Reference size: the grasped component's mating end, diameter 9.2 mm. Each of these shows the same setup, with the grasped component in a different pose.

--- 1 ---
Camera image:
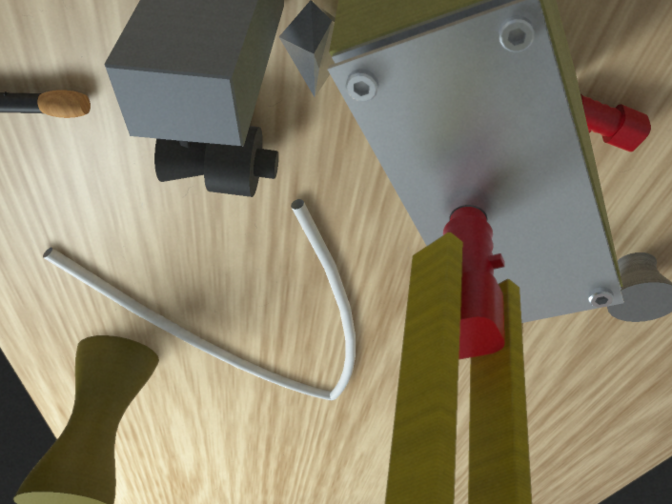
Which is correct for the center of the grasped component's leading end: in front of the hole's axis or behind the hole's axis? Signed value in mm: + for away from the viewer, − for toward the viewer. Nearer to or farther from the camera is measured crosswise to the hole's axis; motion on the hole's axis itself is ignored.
0
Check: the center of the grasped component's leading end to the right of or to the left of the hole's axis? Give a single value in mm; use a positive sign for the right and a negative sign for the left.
0
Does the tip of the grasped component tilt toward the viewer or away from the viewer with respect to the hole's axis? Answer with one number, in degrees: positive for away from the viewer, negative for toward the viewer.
0
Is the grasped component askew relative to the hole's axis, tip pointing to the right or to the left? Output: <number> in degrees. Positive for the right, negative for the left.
0
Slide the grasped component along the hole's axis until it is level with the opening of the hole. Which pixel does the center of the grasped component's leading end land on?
(468, 219)
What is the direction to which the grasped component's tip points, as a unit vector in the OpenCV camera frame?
[0.05, -0.70, 0.72]

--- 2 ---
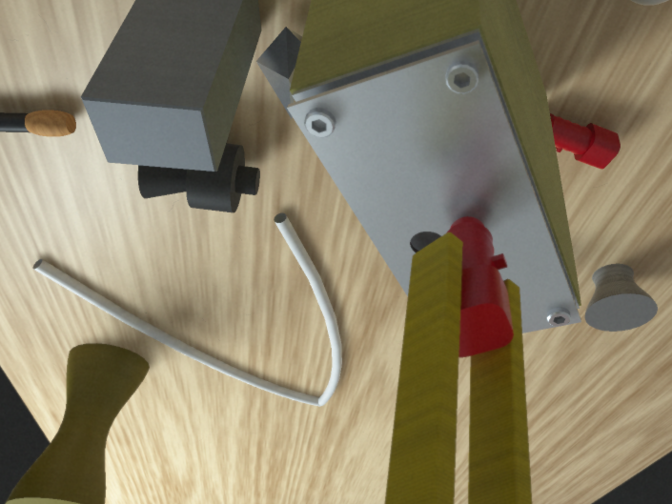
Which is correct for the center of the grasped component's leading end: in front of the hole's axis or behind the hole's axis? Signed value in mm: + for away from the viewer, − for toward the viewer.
-7
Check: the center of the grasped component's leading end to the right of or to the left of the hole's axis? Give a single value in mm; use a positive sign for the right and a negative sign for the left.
+10
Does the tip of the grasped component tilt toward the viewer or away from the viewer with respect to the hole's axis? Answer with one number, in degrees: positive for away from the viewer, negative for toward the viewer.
+10
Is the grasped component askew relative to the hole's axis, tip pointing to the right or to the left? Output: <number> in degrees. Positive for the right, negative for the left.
-2
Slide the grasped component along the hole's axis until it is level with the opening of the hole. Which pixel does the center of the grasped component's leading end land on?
(467, 228)
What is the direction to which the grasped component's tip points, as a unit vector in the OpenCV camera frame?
[0.00, -0.57, 0.82]

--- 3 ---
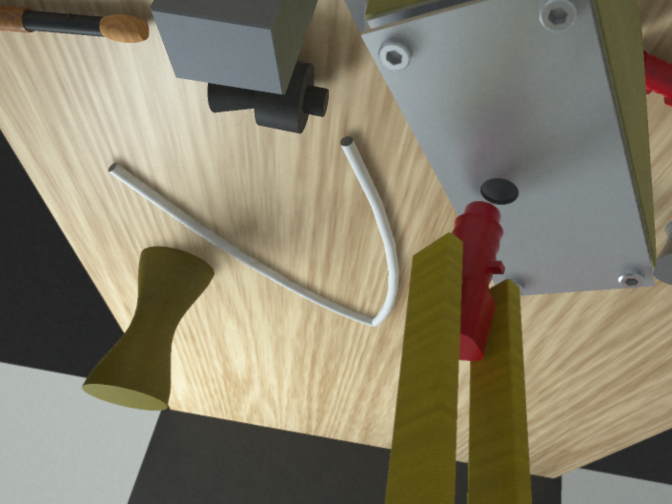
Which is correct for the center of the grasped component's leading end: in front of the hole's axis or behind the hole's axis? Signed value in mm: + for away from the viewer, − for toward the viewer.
+3
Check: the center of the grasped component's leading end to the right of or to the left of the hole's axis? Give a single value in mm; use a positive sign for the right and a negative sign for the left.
-3
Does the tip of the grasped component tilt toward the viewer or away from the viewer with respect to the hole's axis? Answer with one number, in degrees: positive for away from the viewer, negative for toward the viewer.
-4
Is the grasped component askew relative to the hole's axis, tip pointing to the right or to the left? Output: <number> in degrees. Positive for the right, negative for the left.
+4
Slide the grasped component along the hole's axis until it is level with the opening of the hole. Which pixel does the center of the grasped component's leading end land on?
(485, 198)
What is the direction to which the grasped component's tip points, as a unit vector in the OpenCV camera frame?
[0.25, -0.80, 0.55]

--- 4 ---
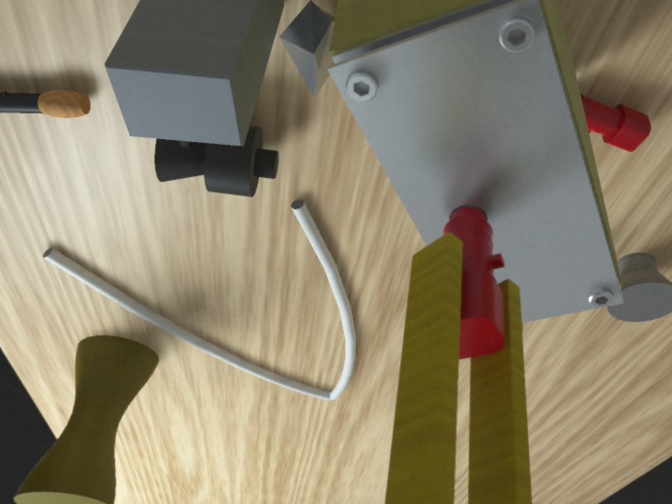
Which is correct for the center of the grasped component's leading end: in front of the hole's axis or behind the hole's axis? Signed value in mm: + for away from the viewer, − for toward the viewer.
0
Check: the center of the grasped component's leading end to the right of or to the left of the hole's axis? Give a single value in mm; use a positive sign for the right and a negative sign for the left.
0
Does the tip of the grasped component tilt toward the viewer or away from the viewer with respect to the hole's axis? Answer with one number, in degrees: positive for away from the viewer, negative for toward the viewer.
0
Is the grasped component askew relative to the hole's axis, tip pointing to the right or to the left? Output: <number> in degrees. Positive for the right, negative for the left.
0
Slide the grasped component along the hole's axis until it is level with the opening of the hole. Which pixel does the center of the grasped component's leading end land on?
(468, 219)
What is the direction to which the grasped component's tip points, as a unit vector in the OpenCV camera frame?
[0.05, -0.70, 0.72]

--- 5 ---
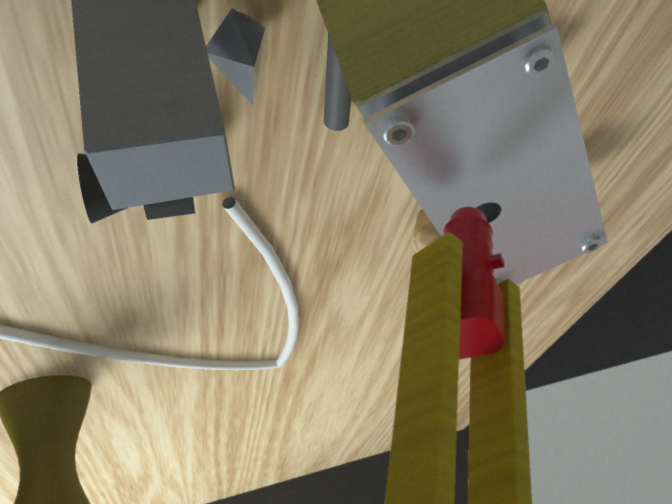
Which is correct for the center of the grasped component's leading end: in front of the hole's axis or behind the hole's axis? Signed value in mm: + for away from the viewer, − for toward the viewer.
-12
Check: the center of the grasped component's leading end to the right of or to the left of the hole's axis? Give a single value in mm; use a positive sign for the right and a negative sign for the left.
-5
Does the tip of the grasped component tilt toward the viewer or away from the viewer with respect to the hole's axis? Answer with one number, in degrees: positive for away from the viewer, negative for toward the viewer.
+15
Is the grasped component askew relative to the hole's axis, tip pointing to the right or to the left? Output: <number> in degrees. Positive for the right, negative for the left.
+16
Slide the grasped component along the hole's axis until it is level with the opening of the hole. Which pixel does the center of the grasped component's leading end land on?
(458, 196)
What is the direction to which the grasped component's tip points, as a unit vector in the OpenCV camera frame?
[0.05, -0.70, 0.72]

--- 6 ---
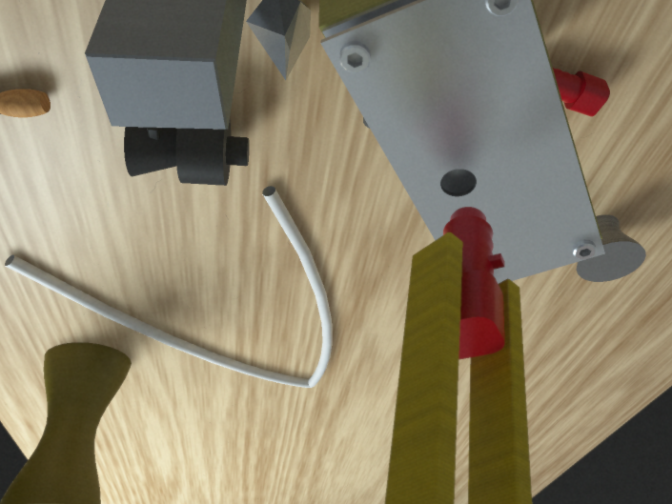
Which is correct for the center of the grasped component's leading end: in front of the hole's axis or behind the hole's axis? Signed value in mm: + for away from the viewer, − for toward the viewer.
+2
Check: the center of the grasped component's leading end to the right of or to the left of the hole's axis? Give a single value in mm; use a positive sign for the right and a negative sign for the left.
+1
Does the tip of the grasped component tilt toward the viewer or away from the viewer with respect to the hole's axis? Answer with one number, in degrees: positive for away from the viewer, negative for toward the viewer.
+2
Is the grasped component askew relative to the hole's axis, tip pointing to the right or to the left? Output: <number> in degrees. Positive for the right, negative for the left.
+6
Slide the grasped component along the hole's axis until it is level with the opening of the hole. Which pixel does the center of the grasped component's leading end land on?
(464, 187)
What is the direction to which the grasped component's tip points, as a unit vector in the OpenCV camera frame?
[0.05, -0.70, 0.72]

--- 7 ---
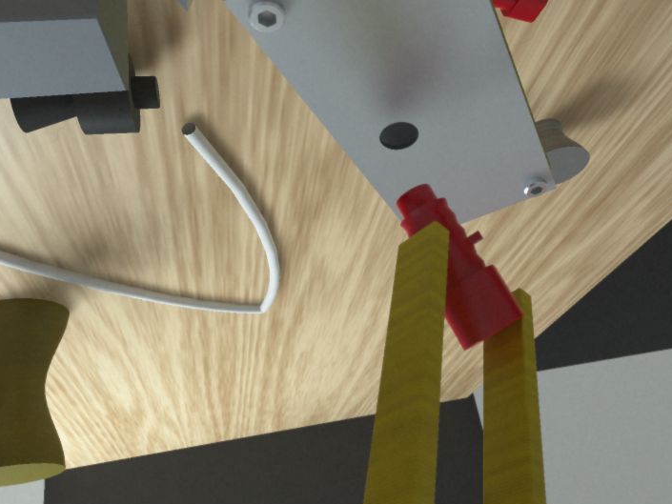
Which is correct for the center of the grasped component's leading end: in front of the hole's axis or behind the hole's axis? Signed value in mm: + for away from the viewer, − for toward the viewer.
+4
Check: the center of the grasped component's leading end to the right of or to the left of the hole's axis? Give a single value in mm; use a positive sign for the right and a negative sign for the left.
0
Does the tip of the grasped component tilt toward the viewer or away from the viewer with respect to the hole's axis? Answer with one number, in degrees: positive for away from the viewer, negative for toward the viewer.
-20
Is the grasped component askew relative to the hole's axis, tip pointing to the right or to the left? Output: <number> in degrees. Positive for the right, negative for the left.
-18
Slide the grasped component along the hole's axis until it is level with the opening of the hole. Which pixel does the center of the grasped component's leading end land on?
(402, 146)
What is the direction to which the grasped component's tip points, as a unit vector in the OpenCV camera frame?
[-0.50, -0.84, 0.21]

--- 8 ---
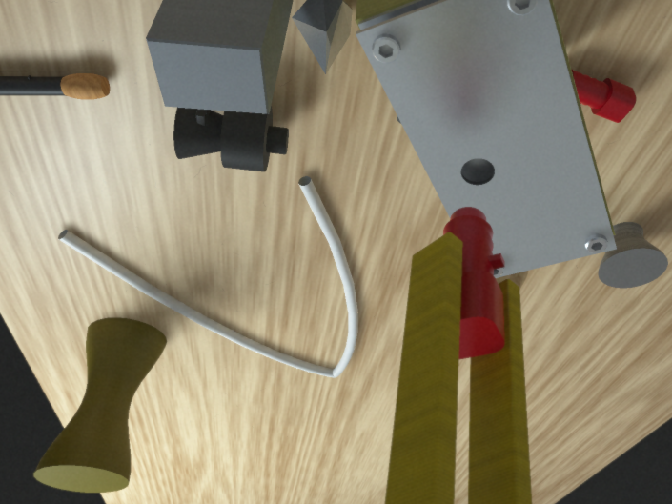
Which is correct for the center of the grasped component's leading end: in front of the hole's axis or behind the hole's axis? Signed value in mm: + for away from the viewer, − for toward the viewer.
-3
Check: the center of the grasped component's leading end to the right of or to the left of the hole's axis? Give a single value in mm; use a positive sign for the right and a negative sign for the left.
-3
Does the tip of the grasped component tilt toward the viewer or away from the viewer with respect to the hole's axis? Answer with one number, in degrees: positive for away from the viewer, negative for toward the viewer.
0
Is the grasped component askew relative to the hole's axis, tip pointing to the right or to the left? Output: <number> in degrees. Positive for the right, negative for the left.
+2
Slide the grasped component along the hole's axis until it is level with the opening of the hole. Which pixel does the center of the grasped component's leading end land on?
(466, 163)
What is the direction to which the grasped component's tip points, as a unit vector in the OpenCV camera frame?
[0.05, -0.70, 0.72]
